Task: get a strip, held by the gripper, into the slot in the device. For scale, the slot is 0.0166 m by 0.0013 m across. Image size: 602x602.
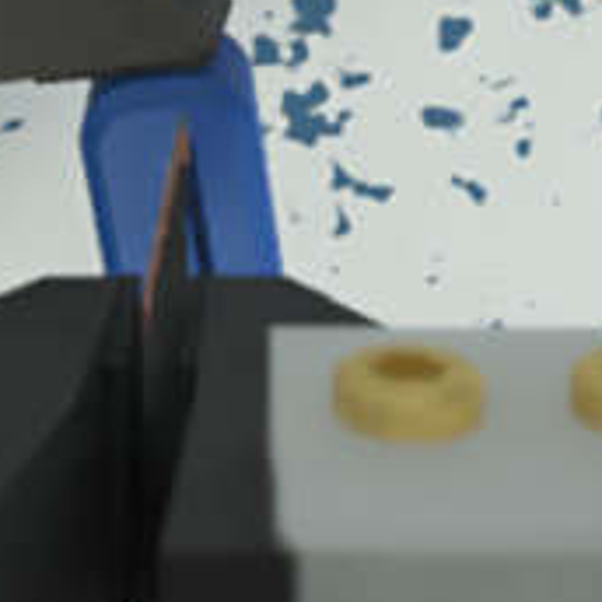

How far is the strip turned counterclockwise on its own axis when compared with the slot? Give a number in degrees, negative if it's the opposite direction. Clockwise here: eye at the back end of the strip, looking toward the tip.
-20.0
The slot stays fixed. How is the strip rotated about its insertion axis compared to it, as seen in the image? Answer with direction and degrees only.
clockwise 20.0 degrees
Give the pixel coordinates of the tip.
x=165, y=197
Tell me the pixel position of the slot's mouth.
x=197, y=227
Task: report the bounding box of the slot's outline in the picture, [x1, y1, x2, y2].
[175, 141, 218, 309]
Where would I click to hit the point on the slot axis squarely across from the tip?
x=197, y=236
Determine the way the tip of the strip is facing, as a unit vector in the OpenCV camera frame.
[-0.02, -0.31, 0.95]
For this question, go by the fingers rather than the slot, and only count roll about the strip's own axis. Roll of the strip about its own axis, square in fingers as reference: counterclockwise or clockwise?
Clockwise
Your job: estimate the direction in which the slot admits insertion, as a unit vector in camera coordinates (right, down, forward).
[0.01, -0.32, 0.95]
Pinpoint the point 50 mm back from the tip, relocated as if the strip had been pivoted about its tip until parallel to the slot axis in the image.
x=133, y=581
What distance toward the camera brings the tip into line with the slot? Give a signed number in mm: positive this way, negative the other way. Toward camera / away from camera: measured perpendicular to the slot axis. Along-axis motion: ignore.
-3.6
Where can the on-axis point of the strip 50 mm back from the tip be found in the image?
x=160, y=574
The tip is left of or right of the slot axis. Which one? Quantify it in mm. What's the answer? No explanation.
Left, 3.0 mm
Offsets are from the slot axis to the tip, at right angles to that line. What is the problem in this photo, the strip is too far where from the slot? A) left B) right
A
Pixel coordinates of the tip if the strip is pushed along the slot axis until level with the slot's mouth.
x=165, y=188
